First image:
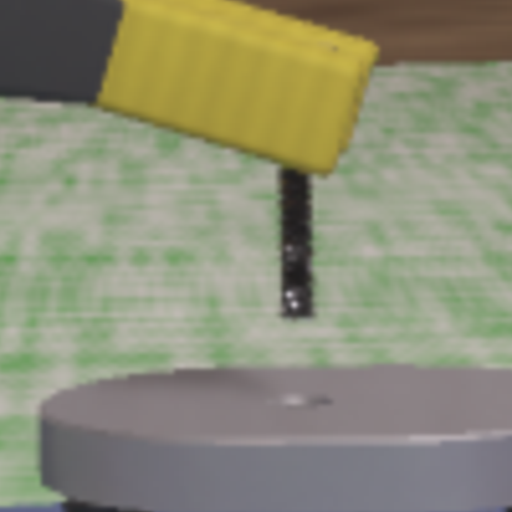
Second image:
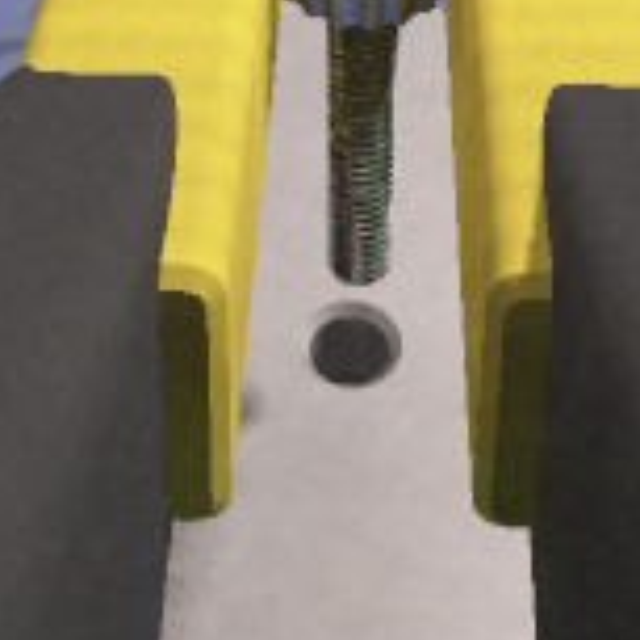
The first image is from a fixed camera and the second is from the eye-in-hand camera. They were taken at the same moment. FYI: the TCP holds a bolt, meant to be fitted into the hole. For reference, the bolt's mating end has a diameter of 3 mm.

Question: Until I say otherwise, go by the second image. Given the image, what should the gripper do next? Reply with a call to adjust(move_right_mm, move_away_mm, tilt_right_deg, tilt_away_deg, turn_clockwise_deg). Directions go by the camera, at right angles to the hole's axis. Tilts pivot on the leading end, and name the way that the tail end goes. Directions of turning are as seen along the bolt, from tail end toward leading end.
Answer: adjust(-0.4, 0.0, 0, 0, 0)
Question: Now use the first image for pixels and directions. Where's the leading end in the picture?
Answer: [298, 318]
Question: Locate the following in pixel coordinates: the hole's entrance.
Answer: [299, 401]
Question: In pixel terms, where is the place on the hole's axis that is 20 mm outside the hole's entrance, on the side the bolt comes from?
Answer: [293, 150]
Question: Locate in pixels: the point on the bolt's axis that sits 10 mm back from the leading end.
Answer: [295, 192]
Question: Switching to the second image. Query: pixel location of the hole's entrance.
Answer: [349, 344]
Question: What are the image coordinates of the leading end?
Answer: [359, 262]
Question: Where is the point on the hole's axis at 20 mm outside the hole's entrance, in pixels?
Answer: [355, 68]
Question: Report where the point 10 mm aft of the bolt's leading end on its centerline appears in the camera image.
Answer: [361, 120]
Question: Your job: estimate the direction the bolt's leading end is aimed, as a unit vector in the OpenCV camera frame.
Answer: [-0.02, 0.67, 0.74]
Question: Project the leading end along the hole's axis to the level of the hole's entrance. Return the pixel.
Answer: [356, 343]
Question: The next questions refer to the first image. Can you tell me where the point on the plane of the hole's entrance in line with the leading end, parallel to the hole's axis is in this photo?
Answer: [300, 402]
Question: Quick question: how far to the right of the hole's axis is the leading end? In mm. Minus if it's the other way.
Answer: 0.0
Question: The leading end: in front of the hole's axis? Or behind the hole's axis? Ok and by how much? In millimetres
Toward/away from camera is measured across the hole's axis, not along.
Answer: 0.4 mm in front
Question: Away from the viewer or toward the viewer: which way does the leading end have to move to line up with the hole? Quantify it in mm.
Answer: 0.4 mm away
